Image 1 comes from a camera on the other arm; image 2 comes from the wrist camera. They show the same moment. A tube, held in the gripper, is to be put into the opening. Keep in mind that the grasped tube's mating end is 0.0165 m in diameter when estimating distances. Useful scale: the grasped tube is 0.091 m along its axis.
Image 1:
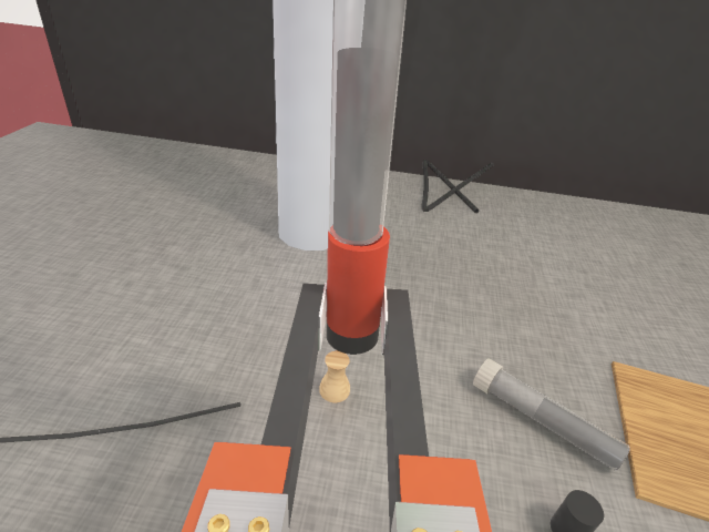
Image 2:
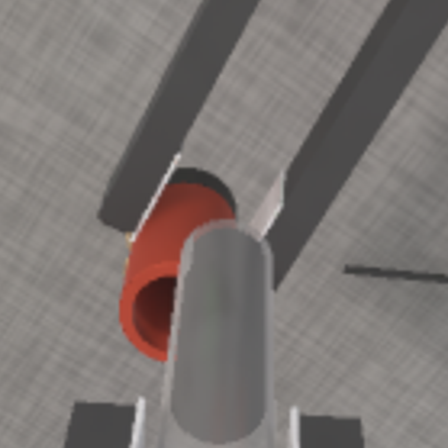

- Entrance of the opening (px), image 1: (358, 233)
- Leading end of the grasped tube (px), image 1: (355, 232)
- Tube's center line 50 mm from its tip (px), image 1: (366, 53)
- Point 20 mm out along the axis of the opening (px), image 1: (362, 181)
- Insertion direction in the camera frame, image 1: [-0.05, 0.80, 0.60]
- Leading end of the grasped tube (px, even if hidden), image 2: (226, 259)
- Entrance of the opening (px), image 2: (175, 314)
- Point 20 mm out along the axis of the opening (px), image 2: (169, 365)
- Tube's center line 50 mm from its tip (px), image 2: (218, 403)
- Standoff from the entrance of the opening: 12.8 mm
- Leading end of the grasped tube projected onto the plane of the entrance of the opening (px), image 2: (228, 231)
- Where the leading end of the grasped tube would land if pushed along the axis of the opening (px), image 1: (353, 266)
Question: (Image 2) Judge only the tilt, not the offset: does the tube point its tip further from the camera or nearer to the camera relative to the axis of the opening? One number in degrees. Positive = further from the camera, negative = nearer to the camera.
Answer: 0.0
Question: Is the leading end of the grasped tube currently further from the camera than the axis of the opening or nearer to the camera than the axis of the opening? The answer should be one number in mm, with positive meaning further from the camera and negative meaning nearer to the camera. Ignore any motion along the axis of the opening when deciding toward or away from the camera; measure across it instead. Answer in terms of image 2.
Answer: -18.8
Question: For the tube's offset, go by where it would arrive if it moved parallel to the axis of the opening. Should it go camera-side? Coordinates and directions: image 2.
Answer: No.
